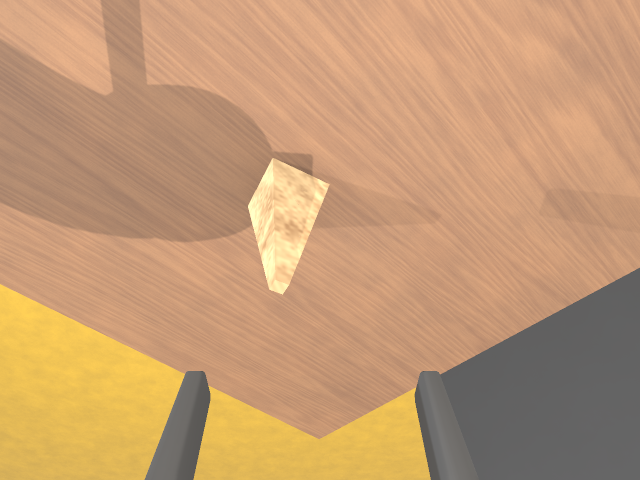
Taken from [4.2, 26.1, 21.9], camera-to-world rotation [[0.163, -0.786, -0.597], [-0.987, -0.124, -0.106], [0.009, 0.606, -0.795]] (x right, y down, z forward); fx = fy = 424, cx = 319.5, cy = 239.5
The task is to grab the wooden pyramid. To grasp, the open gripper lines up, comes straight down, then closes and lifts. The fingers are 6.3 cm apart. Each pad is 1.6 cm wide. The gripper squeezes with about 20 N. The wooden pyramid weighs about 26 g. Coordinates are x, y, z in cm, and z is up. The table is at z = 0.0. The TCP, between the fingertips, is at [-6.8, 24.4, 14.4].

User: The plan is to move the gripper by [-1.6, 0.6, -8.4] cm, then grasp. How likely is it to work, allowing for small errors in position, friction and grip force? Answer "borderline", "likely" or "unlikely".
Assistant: borderline

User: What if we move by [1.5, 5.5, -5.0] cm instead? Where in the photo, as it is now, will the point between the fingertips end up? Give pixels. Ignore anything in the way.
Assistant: [169, 225]

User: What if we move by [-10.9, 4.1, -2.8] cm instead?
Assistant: [197, 455]

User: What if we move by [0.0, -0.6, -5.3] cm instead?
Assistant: [328, 270]
